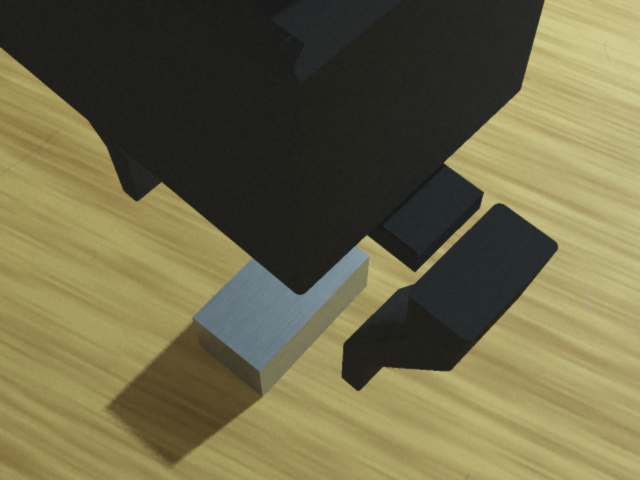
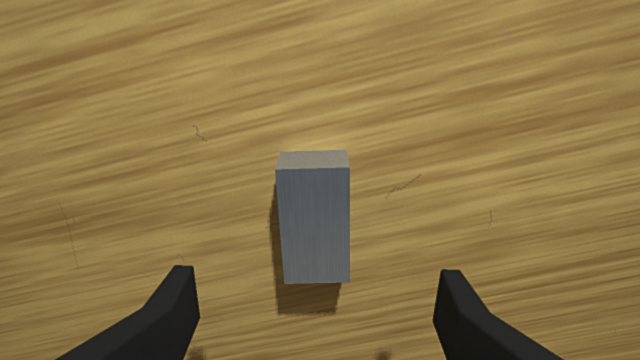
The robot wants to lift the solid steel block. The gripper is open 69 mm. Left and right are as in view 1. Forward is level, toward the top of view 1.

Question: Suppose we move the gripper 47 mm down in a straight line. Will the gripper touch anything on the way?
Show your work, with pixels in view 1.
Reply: Path of the gripper's tip: [261, 259] to [269, 342]
Height above the table: 42 mm to -6 mm
After 43 mm, a finger hits the table at [206, 239].
Answer: Yes
